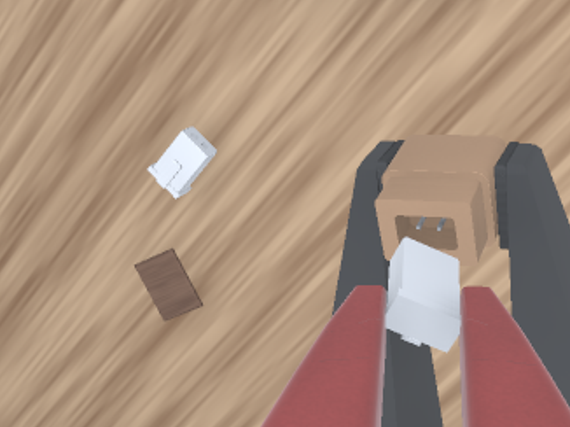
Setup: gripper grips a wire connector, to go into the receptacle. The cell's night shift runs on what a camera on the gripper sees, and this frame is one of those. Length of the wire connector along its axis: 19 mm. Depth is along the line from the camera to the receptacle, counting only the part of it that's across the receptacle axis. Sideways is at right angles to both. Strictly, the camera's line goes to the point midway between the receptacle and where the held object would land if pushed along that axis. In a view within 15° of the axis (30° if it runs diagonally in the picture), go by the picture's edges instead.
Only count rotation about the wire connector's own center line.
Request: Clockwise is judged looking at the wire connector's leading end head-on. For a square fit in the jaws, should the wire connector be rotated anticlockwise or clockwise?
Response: Clockwise
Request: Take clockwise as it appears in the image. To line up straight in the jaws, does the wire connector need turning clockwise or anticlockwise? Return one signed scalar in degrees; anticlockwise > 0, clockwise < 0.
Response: 26
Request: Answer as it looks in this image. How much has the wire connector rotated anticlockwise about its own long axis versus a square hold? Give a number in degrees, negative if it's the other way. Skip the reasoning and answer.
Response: -26
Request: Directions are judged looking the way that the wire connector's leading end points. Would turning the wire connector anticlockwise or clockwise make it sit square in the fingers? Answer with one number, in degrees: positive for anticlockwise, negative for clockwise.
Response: 26
